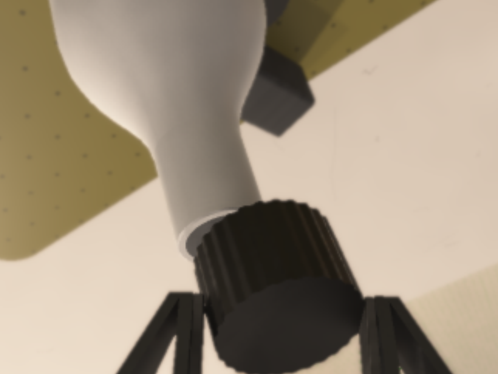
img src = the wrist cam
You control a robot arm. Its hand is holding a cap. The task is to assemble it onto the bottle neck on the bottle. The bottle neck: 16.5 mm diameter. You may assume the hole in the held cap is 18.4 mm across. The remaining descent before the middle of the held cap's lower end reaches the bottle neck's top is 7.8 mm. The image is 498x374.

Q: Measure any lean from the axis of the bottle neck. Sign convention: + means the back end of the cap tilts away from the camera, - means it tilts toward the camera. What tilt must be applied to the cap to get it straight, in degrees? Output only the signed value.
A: +12
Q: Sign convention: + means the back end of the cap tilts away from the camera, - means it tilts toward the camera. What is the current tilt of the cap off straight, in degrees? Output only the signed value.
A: -12
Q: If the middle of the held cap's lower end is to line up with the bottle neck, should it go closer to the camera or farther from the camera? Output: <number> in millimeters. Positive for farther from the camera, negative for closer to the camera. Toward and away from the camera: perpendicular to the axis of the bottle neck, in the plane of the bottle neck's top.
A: 4.3
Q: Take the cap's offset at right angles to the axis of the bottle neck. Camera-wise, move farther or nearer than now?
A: Farther
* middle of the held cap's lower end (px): (264, 254)
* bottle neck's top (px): (224, 238)
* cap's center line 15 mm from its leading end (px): (289, 327)
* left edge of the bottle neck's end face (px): (178, 253)
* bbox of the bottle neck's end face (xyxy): [176, 208, 270, 265]
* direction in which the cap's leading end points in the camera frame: [-0.23, -0.76, 0.60]
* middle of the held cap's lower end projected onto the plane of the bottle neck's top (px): (251, 215)
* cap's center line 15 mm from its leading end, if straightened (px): (290, 337)
